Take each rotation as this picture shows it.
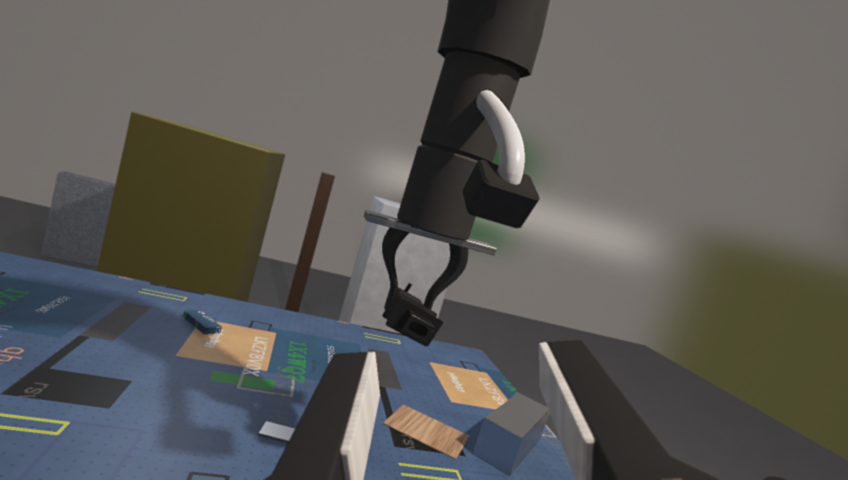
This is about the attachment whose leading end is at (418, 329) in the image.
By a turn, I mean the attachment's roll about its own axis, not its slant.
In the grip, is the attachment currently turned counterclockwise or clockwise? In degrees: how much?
clockwise, 16°
